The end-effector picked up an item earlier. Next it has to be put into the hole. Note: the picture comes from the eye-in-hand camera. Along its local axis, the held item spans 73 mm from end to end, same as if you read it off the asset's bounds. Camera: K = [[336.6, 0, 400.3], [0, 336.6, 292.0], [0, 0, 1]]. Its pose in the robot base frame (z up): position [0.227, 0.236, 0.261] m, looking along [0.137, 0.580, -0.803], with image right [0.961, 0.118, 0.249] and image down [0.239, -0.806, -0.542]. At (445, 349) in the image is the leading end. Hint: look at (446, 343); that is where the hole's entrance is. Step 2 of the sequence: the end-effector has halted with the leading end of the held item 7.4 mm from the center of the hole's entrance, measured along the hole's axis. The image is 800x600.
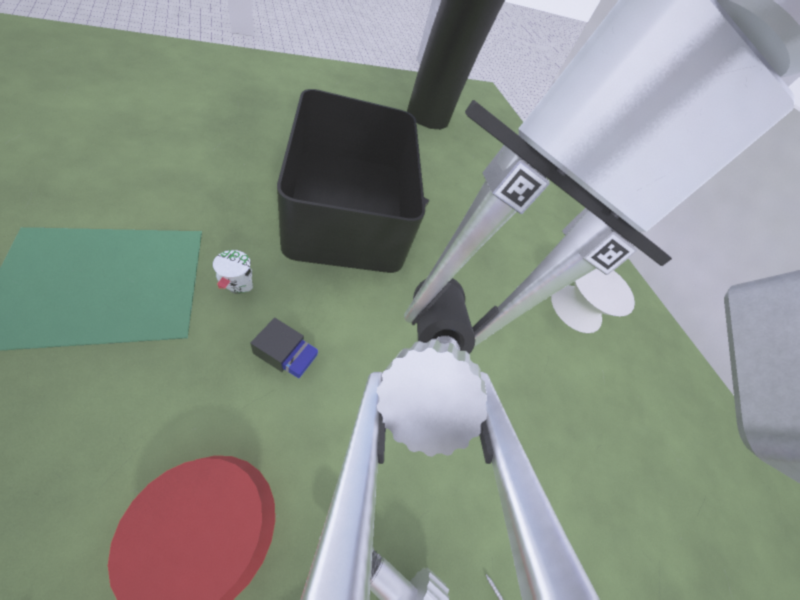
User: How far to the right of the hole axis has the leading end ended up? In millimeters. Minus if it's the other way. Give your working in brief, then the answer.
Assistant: Leading end at (445, 349), hole at (446, 343)
Gap along the axis ≈ 7.4 mm
Pushed straight in, it lands at (444, 341)
Its miss has a component of 2.2 px left
Scale that way ≈ 1.75 px/mm
Offset = 2.2 / 1.75 = 1.3 mm
So: -1.3
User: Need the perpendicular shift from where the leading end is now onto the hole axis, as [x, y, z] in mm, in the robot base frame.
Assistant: [1.9, -0.4, -1.0]
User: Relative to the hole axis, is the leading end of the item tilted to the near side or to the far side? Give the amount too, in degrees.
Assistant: Far side, 28°
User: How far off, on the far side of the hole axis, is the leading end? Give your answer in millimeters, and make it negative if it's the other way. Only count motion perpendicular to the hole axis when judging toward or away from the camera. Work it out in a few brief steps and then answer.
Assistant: Leading end at (445, 349), hole at (446, 343)
Gap along the axis ≈ 7.4 mm
Pushed straight in, it lands at (444, 341)
Its miss has a component of 2.5 px to the near side
Scale that way ≈ 1.35 px/mm
Offset = 2.5 / 1.35 = 1.9 mm
So: -1.9
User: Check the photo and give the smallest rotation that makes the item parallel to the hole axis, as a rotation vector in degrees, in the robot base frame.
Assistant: [21, 7, 17]
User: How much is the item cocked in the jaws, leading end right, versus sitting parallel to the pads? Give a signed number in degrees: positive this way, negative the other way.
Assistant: +11
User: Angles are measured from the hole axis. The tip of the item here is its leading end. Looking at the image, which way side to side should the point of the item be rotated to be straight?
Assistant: Left
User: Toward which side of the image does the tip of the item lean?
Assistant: Right
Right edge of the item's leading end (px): (458, 347)
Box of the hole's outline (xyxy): [432, 331, 461, 354]
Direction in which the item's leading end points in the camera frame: [0.20, -0.09, 0.98]
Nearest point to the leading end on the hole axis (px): (448, 351)
